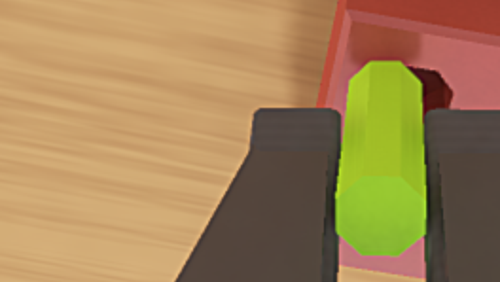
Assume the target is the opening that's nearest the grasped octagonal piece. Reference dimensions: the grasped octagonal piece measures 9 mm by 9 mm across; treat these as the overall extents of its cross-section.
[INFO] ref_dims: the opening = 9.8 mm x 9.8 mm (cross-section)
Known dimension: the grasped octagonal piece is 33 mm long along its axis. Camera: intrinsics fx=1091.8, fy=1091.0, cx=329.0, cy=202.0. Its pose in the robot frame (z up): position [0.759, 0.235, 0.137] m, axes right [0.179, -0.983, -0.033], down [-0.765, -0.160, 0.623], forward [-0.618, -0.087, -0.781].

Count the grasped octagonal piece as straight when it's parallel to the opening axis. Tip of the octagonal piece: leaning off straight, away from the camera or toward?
Away
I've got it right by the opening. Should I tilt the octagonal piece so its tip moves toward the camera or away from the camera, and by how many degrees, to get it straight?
Tip toward the camera, 11°
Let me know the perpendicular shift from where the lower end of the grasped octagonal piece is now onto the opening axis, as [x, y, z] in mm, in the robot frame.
[-1.7, -4.2, 0.0]
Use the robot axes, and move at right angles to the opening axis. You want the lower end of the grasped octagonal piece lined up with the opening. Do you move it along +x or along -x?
-x
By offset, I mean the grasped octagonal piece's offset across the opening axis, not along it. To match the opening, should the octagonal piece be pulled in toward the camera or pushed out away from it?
Pushed out
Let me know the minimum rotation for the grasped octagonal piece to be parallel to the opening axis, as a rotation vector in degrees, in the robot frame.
[3, -11, 0]
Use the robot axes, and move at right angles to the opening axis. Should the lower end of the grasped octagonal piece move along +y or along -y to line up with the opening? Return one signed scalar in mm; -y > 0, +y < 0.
4.2
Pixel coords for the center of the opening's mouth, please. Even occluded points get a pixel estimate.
[413, 100]
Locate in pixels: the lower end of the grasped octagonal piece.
[384, 95]
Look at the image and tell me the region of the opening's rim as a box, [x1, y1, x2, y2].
[374, 67, 452, 132]
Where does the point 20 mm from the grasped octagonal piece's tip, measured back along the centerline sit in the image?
[382, 161]
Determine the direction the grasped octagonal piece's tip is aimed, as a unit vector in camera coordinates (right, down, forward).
[0.06, -0.46, 0.89]
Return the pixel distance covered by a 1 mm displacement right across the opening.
7.7
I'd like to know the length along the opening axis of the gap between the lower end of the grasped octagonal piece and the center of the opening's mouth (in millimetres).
2.6
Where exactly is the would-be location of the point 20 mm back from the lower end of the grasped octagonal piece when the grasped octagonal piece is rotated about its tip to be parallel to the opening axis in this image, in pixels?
[386, 191]
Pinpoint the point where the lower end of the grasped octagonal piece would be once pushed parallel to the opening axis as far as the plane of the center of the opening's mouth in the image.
[384, 84]
